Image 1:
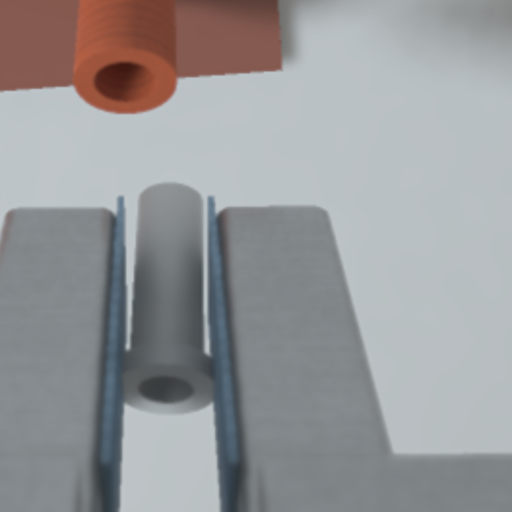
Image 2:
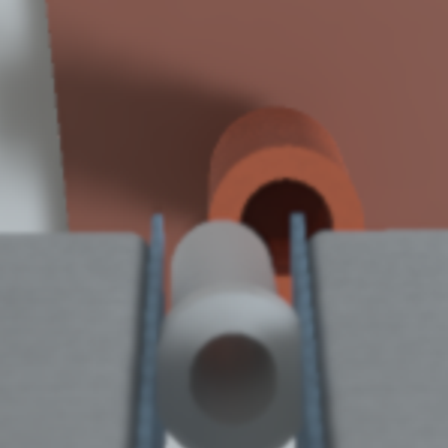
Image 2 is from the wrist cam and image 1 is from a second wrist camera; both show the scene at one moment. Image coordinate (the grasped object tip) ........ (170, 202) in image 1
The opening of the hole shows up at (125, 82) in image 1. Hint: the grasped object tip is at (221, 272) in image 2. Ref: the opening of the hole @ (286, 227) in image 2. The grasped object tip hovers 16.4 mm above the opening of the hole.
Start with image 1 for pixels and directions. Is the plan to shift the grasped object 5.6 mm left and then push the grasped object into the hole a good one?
No. Swing the grasped object's back end 2.0° right and 2.6° farther from the camera, pivoting on its leading end. Then make that move, and slide it straight in.
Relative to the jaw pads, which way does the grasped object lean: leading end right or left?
Right
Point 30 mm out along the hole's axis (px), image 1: (117, 320)
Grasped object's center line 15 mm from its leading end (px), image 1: (167, 333)
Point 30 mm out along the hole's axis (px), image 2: (307, 336)
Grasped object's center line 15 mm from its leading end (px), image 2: (229, 346)
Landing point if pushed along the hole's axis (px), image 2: (220, 221)
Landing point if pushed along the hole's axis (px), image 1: (169, 84)
